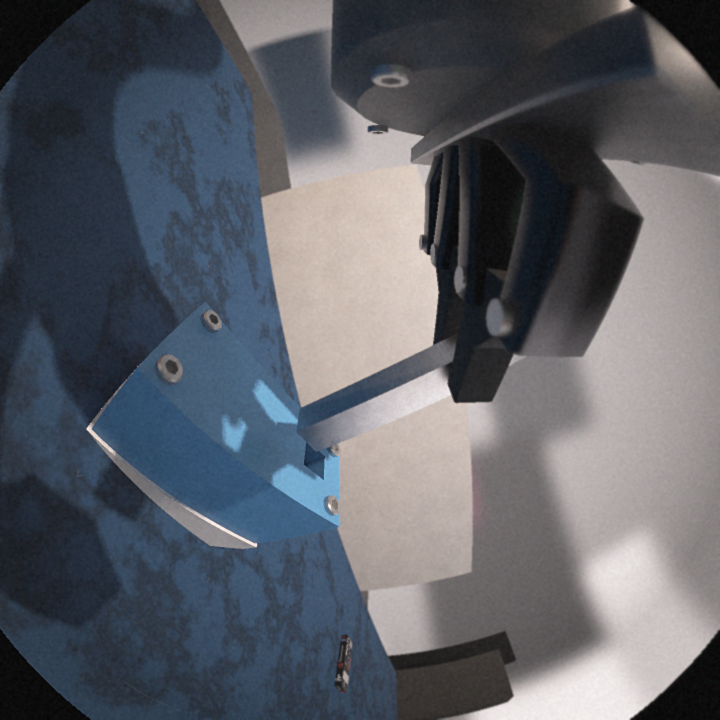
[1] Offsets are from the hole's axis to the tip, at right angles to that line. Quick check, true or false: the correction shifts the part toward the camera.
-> False
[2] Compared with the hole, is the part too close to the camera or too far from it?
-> Too close
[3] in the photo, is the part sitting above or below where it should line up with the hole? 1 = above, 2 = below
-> 1
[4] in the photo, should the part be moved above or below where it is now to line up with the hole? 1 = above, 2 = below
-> 2
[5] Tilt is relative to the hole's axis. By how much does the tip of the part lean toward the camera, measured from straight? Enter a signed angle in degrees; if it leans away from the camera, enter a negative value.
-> 3°
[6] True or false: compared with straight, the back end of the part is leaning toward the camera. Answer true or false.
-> false
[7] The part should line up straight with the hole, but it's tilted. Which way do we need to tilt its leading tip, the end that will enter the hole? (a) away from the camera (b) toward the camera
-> a
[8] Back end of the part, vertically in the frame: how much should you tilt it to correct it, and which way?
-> 2°, up
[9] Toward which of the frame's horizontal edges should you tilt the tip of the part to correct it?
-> Toward the bottom edge
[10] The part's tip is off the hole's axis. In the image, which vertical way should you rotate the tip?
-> Down
